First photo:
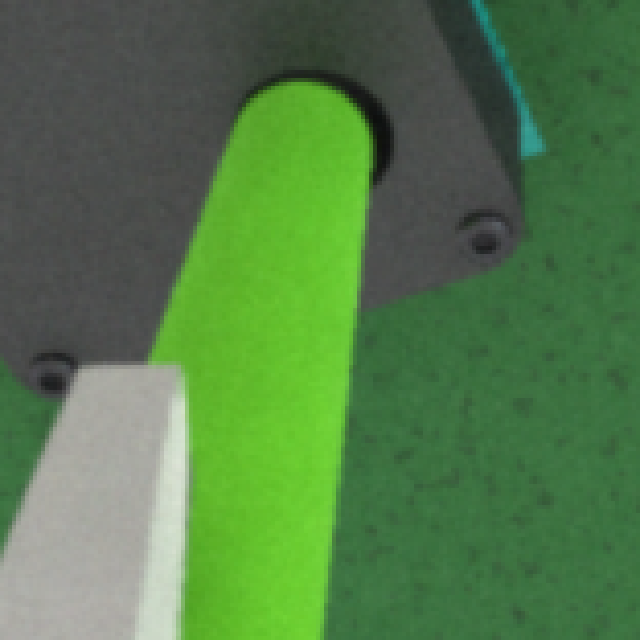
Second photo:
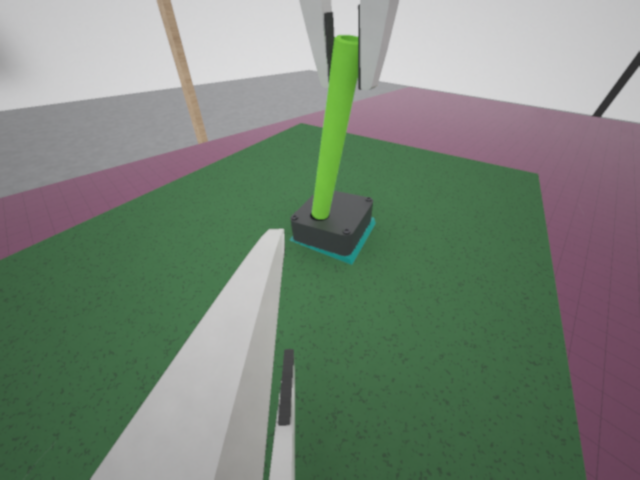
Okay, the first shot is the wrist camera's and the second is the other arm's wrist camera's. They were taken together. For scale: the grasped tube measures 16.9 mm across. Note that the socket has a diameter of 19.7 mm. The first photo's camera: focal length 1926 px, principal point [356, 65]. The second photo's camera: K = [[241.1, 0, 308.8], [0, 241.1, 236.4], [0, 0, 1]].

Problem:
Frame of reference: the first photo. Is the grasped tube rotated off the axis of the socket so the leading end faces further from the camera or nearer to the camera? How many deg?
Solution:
further, 16 degrees
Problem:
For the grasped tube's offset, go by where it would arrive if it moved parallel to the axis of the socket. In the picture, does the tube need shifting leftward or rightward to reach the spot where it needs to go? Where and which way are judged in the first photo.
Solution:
It needs shifting rightward.
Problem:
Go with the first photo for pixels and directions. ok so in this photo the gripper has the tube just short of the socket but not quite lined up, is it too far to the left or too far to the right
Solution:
too far to the left
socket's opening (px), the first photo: [312, 140]
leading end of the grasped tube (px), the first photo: [301, 150]
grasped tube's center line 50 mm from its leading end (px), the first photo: [266, 301]
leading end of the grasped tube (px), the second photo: [320, 212]
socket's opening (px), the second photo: [319, 215]
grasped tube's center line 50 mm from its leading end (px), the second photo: [327, 170]
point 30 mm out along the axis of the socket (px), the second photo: [318, 187]
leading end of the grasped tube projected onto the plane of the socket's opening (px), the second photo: [320, 214]
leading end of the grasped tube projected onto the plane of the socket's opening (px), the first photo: [302, 139]
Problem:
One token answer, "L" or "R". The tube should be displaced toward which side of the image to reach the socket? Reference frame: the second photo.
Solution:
L
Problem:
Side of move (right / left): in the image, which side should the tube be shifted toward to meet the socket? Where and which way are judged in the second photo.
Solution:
Left
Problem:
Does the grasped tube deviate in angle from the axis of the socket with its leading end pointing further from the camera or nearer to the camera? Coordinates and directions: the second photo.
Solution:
further
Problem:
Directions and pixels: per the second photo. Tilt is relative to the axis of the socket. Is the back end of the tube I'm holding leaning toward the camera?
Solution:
Yes.
